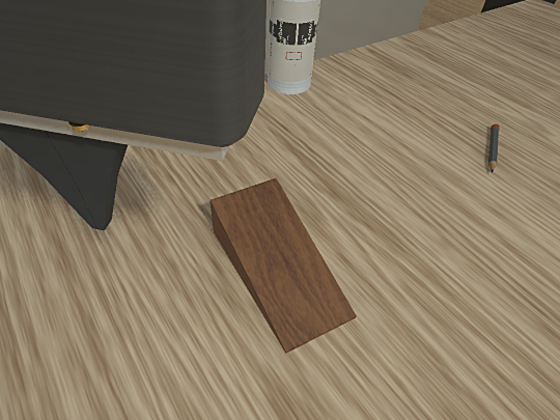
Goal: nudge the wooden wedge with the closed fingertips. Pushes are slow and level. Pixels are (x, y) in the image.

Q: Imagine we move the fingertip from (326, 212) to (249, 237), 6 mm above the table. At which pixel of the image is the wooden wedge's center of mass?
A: (269, 246)

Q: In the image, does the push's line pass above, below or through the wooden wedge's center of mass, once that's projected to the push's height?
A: Above it

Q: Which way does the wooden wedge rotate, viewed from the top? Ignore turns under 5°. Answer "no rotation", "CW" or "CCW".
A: CCW
